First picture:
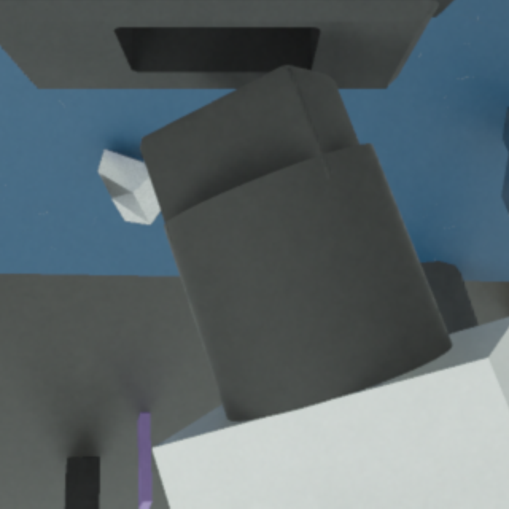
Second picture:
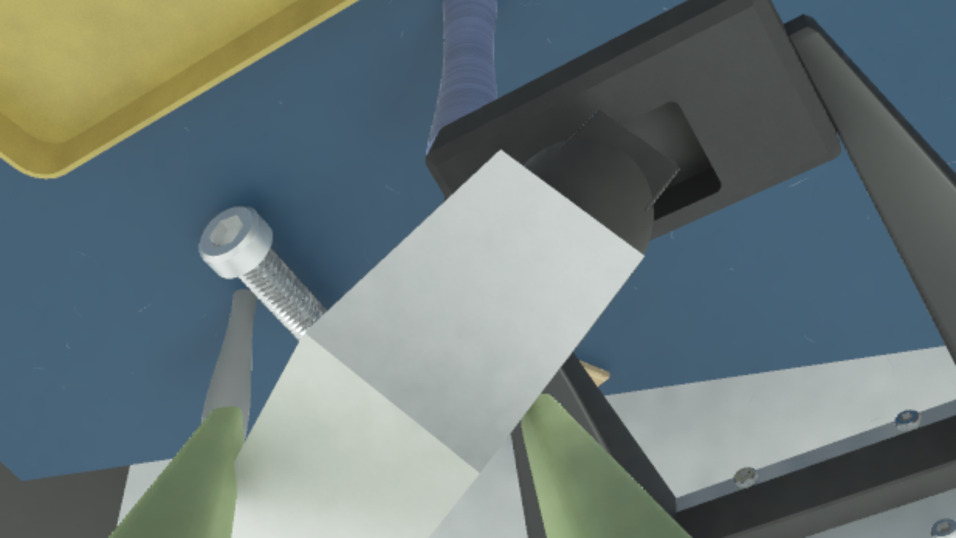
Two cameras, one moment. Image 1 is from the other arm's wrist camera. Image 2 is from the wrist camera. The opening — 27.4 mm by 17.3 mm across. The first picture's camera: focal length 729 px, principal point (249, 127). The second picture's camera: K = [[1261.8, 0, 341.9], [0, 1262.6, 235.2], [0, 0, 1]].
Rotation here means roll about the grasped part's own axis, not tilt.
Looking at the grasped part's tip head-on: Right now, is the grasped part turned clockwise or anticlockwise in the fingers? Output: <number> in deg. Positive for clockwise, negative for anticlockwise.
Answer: -27.7
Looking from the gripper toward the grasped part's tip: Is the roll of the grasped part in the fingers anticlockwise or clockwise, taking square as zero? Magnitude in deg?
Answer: 27.7° clockwise
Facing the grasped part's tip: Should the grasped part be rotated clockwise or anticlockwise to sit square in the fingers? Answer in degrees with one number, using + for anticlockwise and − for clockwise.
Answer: -27.7
